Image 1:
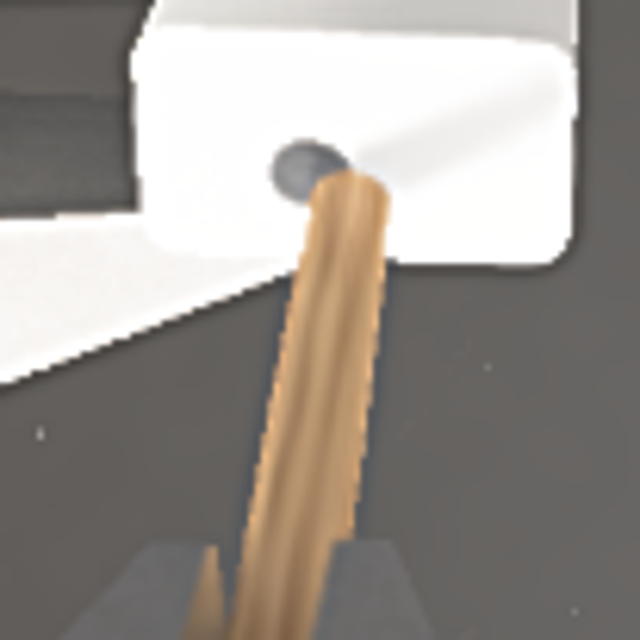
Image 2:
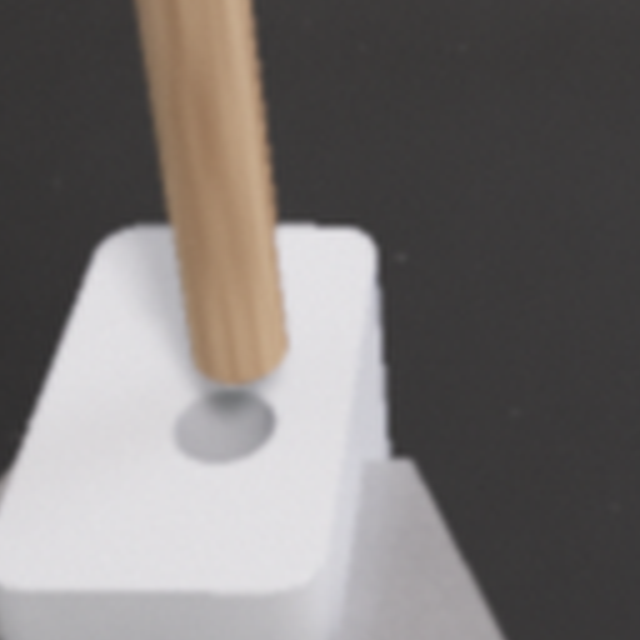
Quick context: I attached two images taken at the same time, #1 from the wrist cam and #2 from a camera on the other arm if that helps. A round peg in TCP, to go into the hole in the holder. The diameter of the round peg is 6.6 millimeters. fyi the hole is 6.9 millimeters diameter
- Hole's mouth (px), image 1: [309, 173]
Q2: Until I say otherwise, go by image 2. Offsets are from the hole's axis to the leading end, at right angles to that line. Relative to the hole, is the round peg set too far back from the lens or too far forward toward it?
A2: Too far back from the lens, 3.4 mm.
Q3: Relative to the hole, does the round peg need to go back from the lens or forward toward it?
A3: Forward toward the lens, 3.4 mm.
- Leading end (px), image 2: [242, 358]
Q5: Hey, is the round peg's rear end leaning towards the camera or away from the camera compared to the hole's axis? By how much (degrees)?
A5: 2° away
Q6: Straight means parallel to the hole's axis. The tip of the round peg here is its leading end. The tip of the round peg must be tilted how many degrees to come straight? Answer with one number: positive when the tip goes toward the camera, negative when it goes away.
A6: -2°
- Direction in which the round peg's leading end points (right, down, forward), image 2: [0.02, 0.88, 0.47]
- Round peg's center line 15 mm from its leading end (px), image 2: [216, 174]
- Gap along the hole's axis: 2.6 mm
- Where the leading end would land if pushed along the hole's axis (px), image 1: [355, 183]
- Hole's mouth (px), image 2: [224, 426]
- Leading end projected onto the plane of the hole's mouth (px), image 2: [245, 387]
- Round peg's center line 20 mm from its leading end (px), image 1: [327, 353]
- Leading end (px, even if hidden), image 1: [351, 201]
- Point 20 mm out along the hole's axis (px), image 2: [193, 183]
